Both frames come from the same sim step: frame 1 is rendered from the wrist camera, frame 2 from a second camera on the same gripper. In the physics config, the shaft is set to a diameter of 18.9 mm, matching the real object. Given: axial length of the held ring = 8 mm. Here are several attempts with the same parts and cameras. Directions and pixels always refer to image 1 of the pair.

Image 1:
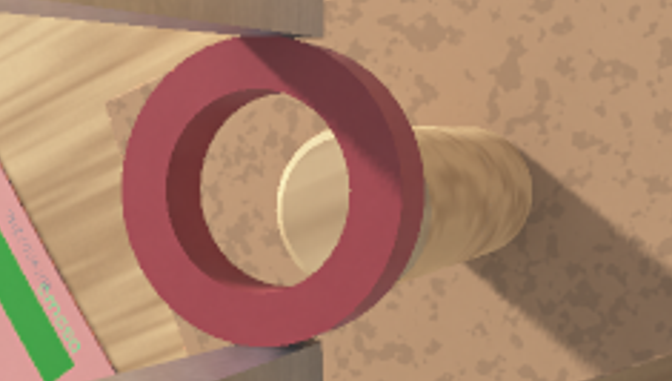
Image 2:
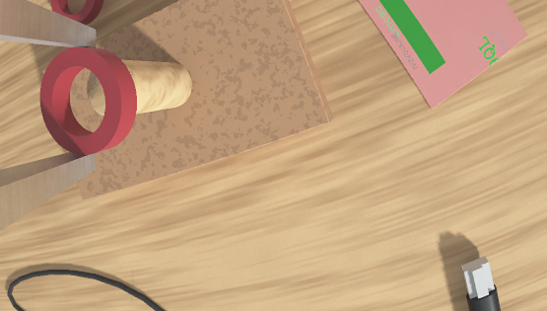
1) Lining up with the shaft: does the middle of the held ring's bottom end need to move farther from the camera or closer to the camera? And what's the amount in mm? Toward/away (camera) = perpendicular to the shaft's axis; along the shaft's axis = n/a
Closer, 2.2 mm

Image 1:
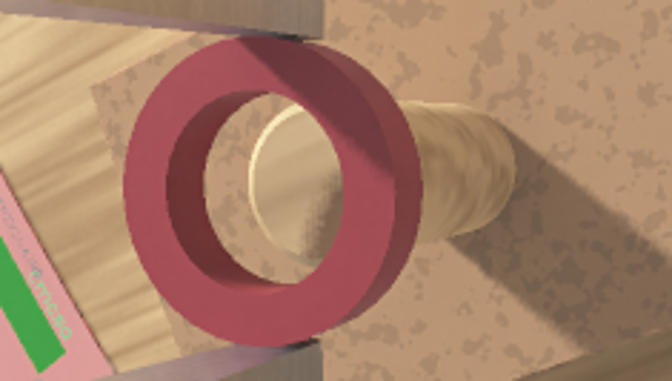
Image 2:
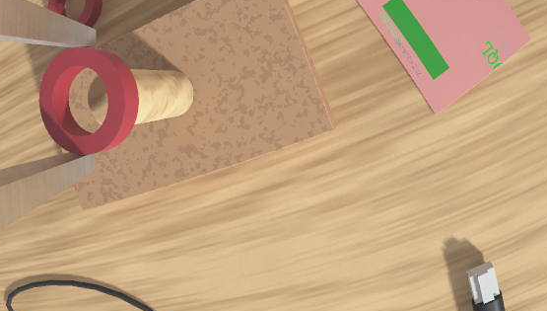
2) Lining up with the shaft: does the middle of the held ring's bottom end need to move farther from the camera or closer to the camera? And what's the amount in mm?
0.0 mm

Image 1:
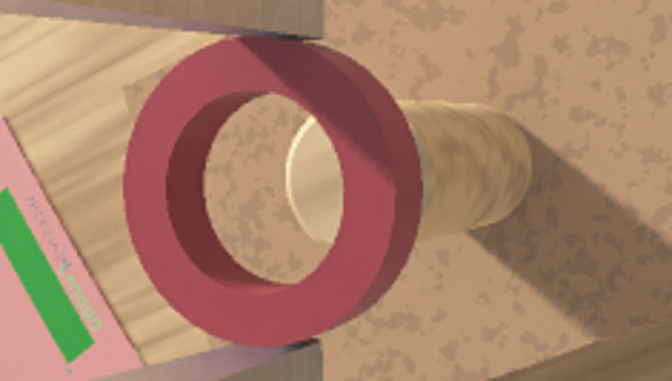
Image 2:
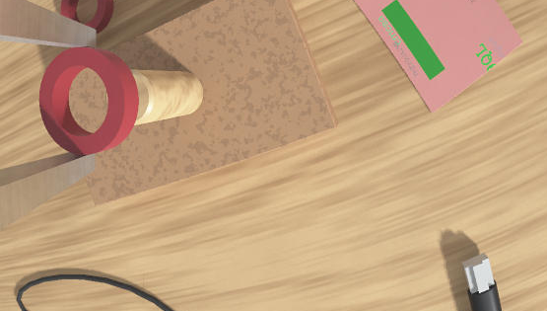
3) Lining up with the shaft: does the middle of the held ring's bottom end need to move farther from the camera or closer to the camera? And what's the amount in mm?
Farther, 0.3 mm

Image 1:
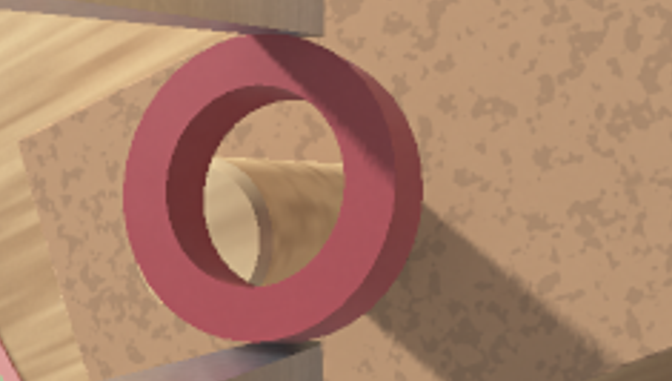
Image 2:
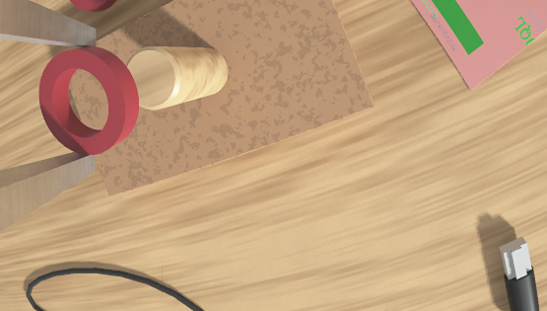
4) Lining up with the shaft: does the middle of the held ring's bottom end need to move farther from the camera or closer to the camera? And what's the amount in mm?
Farther, 15.3 mm
